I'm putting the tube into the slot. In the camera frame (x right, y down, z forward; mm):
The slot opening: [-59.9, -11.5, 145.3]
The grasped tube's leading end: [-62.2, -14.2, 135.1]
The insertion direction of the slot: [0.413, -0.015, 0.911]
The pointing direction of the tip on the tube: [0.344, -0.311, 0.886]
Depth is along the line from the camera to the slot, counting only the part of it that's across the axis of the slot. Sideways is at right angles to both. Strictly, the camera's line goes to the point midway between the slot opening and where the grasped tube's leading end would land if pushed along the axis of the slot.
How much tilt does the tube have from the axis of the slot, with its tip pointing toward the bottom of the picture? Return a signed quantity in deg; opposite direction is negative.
-16.9

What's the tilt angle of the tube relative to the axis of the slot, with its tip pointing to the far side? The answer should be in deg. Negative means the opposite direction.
4.9

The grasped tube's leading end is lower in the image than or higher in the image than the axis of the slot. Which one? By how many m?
higher, 0.0031 m
